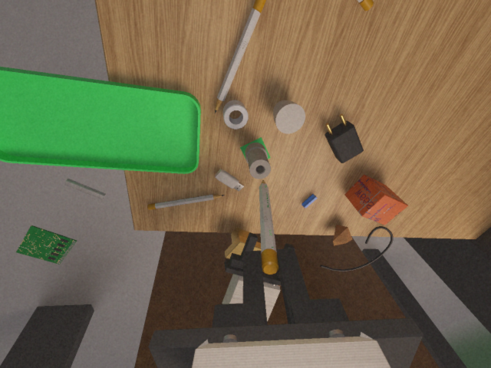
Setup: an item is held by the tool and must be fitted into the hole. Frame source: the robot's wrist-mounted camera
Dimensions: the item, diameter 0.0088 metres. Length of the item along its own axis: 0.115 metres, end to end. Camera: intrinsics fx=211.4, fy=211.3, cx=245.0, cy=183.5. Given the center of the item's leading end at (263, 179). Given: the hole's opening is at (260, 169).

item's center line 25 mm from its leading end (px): (264, 191)
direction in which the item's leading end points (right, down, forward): [0.04, -0.42, 0.91]
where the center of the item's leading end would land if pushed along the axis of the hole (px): (260, 169)
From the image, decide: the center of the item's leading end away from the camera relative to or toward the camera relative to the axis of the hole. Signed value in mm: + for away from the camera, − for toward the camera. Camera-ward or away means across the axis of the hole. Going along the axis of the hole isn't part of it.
0
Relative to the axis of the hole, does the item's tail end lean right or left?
left
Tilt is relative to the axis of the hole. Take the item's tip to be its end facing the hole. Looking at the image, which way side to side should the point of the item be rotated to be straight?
Left
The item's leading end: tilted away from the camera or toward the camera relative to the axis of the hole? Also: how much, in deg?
away, 5°
